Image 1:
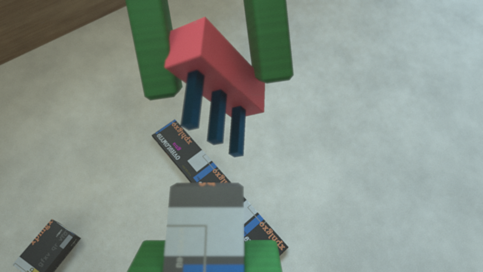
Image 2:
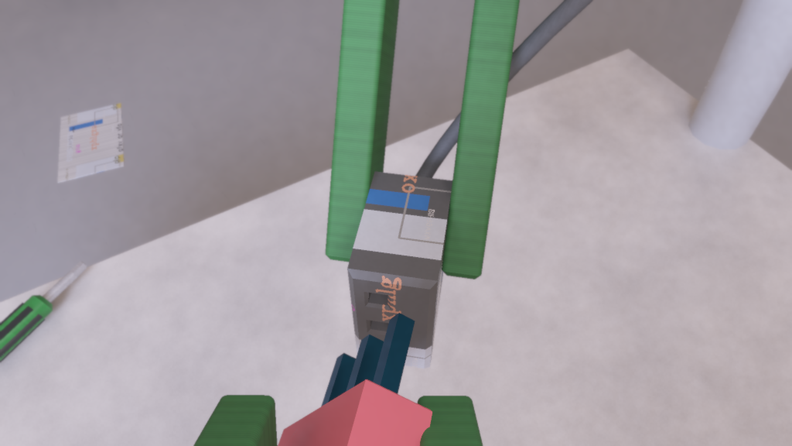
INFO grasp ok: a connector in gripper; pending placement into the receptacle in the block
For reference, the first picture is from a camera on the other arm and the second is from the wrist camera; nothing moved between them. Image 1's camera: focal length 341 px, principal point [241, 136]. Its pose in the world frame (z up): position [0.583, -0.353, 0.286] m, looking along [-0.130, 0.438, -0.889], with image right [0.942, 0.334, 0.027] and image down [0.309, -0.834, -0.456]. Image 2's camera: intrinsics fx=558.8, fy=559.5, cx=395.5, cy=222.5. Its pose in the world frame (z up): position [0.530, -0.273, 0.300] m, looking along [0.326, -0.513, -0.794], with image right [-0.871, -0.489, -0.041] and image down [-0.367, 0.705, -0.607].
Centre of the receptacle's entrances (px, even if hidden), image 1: [222, 198]
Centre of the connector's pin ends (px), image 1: [215, 142]
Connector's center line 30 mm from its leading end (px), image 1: [222, 59]
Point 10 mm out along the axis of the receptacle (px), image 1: [223, 169]
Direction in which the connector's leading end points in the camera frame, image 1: [-0.05, 0.92, -0.39]
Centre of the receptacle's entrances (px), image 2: [378, 328]
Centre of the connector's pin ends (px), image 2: [372, 340]
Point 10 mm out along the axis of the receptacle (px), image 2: [370, 365]
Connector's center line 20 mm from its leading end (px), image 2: [345, 435]
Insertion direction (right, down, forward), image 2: [0.17, -0.74, 0.65]
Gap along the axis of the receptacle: 13.1 mm
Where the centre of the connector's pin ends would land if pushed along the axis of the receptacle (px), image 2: [384, 288]
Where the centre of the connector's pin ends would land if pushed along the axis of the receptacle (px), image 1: [213, 184]
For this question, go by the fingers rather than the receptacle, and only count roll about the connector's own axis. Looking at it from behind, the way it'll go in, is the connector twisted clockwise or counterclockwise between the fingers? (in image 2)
clockwise
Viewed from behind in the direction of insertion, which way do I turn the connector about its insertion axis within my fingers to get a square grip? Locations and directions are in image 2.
Anticlockwise
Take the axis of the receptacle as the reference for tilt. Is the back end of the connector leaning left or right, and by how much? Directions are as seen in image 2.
Left, 3°
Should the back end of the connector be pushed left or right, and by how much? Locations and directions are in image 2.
Right, 3°
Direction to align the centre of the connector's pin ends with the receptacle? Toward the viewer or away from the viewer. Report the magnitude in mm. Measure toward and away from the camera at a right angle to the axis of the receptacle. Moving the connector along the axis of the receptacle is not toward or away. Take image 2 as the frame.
Away, 17.4 mm
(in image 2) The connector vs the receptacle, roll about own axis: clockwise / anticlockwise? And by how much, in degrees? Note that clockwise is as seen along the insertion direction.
Clockwise, 31°
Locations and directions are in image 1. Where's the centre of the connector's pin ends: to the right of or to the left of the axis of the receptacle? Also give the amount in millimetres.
Left, 2.9 mm
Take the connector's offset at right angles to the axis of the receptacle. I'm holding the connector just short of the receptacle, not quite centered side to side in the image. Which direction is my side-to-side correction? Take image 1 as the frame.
Rightward.
